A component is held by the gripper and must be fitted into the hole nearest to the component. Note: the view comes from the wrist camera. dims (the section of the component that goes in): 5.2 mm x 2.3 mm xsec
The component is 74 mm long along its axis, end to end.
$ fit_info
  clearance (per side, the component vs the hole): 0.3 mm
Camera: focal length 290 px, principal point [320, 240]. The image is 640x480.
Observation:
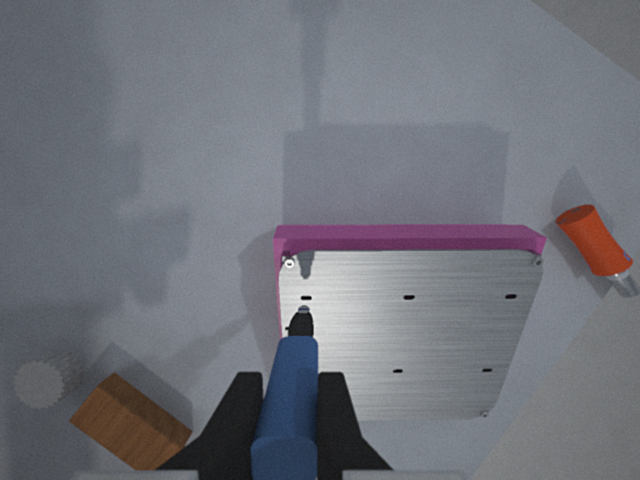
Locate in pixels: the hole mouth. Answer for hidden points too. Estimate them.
[306, 298]
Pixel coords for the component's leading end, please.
[304, 306]
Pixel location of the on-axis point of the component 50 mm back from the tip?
[294, 381]
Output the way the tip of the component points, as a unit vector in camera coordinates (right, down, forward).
[0.00, -0.19, 0.98]
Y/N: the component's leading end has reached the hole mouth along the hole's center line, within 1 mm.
No
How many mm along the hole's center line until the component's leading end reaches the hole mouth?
11 mm
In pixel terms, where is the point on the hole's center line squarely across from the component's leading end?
[305, 311]
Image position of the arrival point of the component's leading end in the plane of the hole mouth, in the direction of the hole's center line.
[305, 292]
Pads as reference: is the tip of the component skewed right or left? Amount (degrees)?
0 degrees
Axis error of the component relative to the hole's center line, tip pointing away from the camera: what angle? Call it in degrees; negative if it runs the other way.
13
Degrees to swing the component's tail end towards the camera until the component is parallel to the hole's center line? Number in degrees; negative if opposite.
-13
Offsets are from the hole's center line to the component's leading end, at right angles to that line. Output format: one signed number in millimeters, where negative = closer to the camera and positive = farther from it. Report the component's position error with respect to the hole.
-3
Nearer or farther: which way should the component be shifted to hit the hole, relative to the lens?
Farther
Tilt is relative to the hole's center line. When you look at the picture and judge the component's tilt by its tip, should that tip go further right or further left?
The tip should go further left.
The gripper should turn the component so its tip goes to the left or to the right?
So the tip goes to the left.
